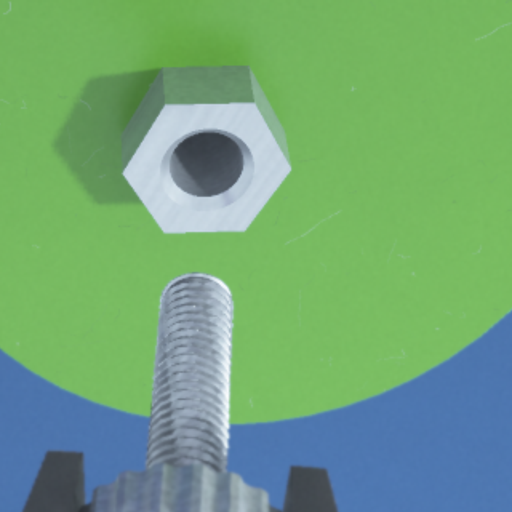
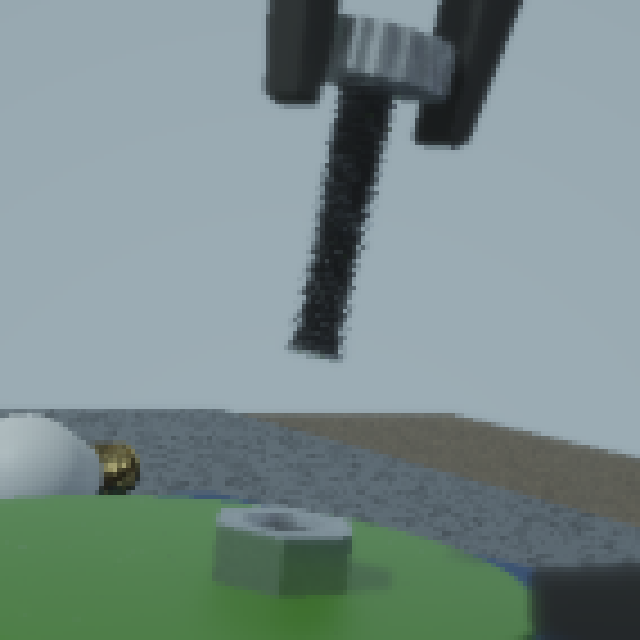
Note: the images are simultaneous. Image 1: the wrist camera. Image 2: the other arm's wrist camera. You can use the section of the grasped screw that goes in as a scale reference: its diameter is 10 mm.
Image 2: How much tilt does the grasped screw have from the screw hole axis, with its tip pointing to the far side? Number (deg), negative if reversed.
-1

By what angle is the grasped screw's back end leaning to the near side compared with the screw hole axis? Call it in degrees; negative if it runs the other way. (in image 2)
-1

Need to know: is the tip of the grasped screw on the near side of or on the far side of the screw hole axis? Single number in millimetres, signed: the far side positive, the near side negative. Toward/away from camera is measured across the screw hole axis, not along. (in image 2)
2.5

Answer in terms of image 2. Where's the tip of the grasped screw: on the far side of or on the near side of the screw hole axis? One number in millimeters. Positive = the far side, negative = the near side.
2.5

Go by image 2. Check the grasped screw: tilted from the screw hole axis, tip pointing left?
yes

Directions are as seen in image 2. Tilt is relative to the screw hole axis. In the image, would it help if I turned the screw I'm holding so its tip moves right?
Yes

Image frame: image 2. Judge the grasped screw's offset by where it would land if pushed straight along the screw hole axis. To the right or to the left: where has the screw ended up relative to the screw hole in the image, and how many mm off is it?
To the right, 2.2 mm

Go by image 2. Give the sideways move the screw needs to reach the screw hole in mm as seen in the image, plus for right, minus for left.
-2.2 mm
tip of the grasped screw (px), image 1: [197, 299]
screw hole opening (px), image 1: [207, 171]
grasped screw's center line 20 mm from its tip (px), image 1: [190, 403]
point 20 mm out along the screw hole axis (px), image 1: [216, 259]
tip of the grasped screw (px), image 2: [314, 355]
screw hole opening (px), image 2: [284, 521]
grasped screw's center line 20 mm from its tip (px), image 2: [340, 227]
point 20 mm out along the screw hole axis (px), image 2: [296, 399]
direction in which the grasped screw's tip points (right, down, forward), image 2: [-0.20, 0.94, 0.26]
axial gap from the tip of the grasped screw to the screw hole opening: 27.0 mm
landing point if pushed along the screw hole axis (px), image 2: [298, 519]
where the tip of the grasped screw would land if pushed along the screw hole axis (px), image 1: [186, 177]
